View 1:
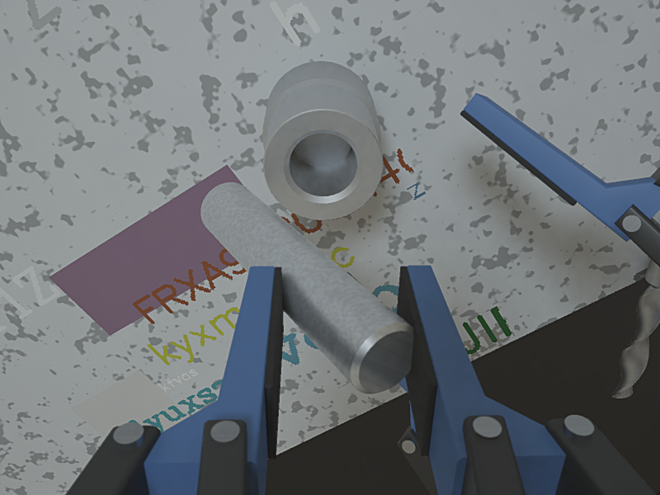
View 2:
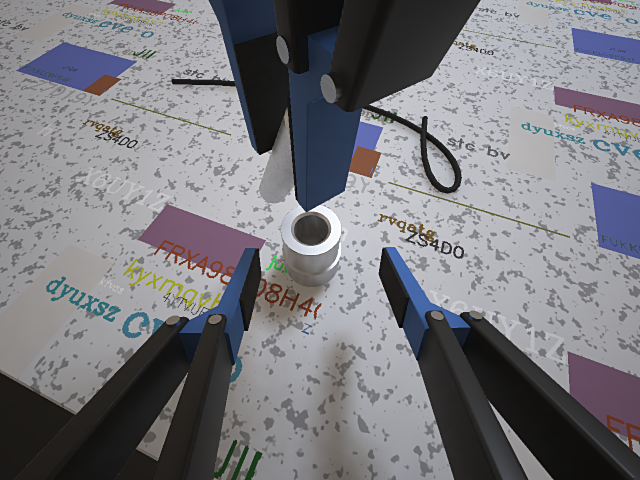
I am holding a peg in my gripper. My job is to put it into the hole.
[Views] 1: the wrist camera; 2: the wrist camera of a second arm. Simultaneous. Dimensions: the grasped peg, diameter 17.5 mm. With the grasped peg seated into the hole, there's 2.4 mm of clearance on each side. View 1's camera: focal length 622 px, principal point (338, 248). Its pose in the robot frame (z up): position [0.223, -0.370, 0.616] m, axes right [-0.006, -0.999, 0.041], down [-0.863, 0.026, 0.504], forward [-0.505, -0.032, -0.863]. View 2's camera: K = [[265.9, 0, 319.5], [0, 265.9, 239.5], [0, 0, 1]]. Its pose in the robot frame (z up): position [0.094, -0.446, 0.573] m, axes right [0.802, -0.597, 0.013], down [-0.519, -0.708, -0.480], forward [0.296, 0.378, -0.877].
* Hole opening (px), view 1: (323, 167)
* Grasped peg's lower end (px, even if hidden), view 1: (226, 207)
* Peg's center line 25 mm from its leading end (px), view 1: (260, 240)
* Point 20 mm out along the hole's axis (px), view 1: (324, 194)
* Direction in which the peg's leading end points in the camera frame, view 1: [-0.52, -0.42, 0.74]
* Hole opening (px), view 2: (311, 228)
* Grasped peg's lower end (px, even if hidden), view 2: (272, 190)
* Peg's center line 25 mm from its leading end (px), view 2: (279, 178)
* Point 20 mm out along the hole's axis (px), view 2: (310, 210)
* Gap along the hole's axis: 1.24 cm
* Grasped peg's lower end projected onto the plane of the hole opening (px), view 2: (275, 202)
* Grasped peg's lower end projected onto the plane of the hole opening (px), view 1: (230, 190)
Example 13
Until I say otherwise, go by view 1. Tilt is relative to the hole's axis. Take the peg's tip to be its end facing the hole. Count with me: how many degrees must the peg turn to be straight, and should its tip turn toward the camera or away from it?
6 degrees, toward the camera.
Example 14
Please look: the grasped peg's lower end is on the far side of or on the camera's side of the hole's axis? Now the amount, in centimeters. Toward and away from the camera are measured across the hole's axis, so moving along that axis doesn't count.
1.21 cm to the far side
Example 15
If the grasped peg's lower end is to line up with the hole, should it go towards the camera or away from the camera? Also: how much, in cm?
1.21 cm towards
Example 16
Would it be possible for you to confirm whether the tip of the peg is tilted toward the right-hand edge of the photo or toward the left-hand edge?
It is tilted toward the left-hand edge.
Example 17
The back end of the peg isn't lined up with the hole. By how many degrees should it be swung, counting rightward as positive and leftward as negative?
-29°
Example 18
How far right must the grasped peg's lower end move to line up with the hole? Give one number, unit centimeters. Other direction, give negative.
2.93
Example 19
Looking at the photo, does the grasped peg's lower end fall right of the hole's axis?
No
